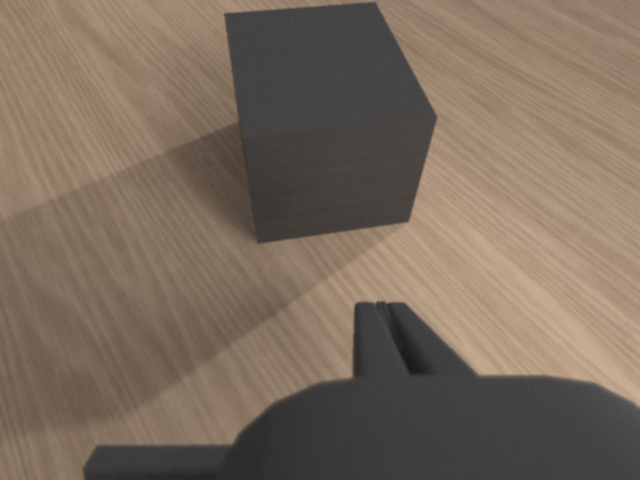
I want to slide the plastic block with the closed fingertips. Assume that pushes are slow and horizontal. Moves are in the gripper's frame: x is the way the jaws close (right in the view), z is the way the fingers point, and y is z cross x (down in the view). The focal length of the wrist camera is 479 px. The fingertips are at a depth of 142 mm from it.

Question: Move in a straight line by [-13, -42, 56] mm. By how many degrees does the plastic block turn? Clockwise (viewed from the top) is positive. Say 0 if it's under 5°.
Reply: 0

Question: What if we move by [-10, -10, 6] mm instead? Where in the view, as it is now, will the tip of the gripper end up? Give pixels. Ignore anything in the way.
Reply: [345, 287]

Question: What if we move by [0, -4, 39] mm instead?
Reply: [364, 270]

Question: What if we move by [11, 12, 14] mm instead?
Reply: [404, 339]

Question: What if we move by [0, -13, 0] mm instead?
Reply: [381, 286]

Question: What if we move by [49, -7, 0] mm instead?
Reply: [547, 305]
